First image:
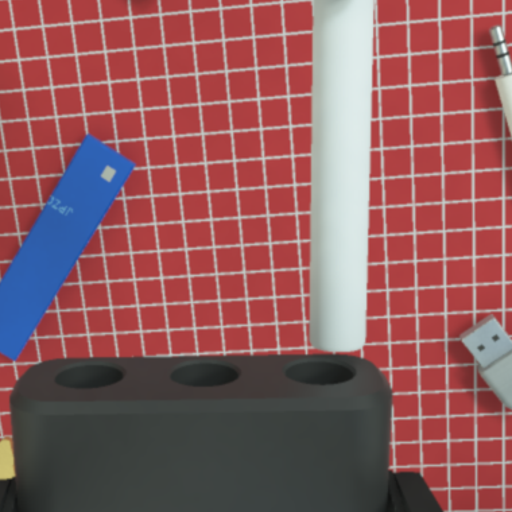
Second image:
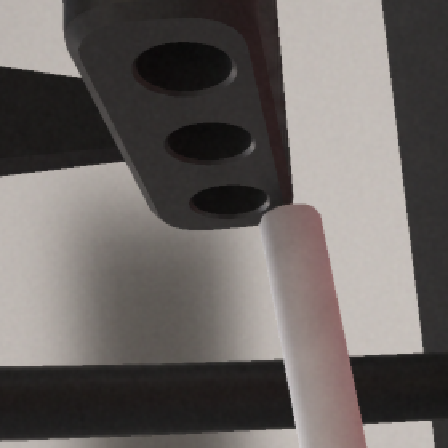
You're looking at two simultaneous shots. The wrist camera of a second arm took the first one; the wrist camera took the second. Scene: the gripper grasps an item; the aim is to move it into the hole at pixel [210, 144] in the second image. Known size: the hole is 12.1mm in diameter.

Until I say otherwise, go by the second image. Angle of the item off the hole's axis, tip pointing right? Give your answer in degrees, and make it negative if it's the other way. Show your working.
Tip at (289, 216)
30 mm back along its center line: (321, 386)
If it were straight, that would be at (303, 389)
The difference has a component of 17.9 px right
At about 6.27 px/mm, that's 17.9 / 6.27 = 2.9 mm
Its rear end leans asin(2.9 / 30) = 6° that way, so its tip points left
=> -6
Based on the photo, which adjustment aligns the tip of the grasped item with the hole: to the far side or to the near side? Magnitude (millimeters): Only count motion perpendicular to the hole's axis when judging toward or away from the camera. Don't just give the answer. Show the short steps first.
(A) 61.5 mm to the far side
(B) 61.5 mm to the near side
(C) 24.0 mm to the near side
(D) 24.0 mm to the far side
The second image: tip at (289, 216), hole at (210, 144)
The first image: tip at (337, 345), hole at (204, 372)
Let g be the gap along the axis, d the offset away from the second image's camera, and s the offset to the right in the second image
s ≈ 11.3 mm
In the second image it looks 12.1 mm out along the axis: 0.89 g + 0.46 d - 0.02 s = 12.1
In the first image it looks 24.9 mm across the axis (right is positive): 1.0 d + 0.08 s = 24.9
Solving: g = 1.4 mm, d = 24.0 mm
=> C
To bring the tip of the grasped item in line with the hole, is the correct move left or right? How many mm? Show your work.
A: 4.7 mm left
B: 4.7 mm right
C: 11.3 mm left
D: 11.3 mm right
Tip at (289, 216), hole at (210, 144)
Gap along the axis ≈ 1.4 mm
Pushed straight in, it lands at (288, 208)
Its miss has a component of 72.8 px right
Scale that way ≈ 6.45 px/mm
Offset = 72.8 / 6.45 = 11.3 mm
=> C
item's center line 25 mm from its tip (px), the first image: (339, 211)
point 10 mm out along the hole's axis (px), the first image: (203, 319)
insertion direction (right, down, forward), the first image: [0.01, 0.95, 0.31]
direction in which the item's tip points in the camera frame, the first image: [0.01, 0.98, 0.21]
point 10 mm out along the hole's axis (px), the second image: (214, 207)
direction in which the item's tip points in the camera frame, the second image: [-0.20, -0.94, 0.26]
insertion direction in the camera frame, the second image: [-0.11, -0.96, 0.26]
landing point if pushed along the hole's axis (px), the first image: (336, 352)
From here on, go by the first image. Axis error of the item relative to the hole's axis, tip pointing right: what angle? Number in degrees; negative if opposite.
0
